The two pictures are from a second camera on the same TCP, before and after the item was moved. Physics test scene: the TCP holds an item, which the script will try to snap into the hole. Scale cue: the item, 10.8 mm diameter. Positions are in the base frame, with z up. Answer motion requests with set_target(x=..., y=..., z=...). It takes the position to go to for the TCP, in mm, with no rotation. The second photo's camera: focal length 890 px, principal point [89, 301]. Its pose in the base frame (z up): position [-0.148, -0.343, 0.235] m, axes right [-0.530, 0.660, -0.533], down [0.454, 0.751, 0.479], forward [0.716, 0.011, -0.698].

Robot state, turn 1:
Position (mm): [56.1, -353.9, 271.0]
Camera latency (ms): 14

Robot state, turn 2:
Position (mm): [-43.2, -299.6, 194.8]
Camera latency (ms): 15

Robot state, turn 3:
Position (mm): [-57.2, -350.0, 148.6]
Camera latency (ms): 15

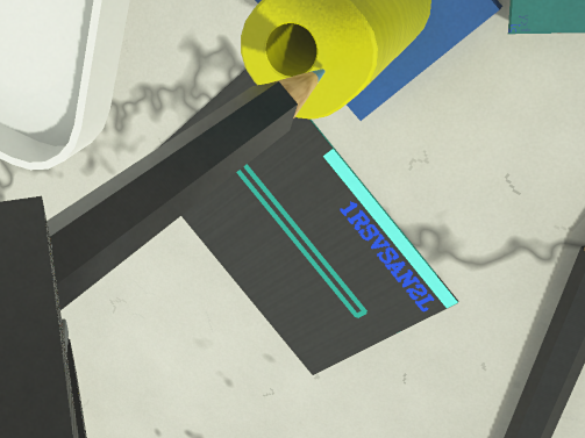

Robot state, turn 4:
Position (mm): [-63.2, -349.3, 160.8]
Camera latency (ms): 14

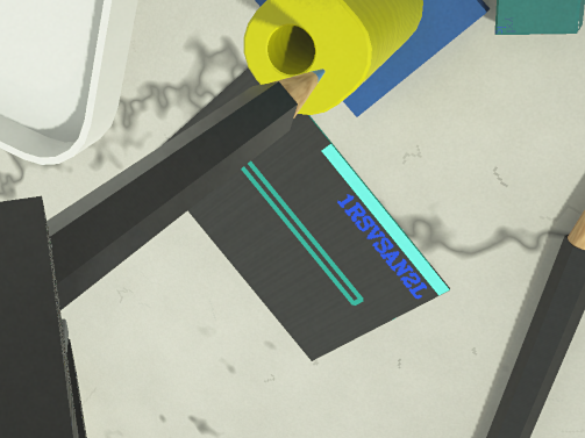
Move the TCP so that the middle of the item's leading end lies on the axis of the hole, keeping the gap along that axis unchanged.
set_target(x=-54.0, y=-357.7, z=160.8)
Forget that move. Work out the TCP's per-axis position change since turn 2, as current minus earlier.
[-20.0, -49.7, -34.0]
